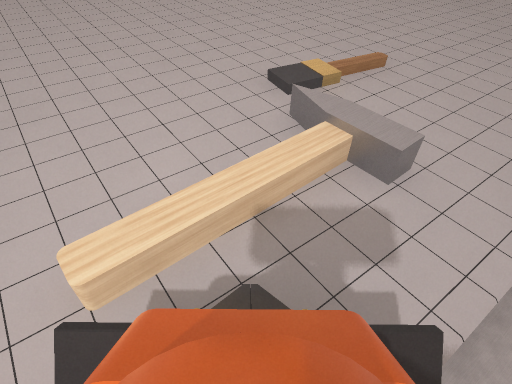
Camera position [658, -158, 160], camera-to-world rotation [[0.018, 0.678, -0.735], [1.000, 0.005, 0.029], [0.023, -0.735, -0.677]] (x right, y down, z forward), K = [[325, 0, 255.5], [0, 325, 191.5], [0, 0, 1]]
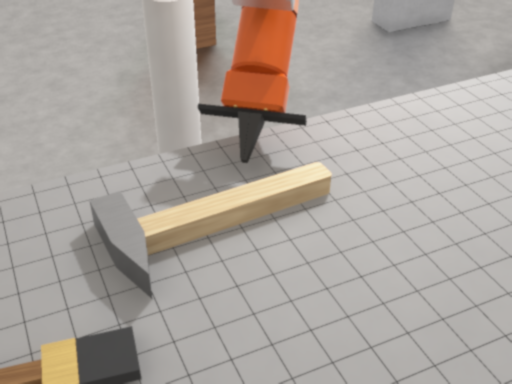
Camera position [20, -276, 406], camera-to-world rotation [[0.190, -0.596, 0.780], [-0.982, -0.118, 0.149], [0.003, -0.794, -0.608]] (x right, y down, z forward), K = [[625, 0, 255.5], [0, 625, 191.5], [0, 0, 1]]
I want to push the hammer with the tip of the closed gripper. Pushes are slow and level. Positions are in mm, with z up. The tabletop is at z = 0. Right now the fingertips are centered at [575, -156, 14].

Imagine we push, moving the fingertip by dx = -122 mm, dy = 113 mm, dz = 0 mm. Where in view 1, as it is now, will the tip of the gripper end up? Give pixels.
[394, 151]

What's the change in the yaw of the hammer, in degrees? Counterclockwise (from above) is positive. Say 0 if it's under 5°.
21

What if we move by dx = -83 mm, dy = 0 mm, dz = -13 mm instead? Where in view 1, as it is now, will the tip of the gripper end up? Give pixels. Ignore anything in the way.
[249, 197]
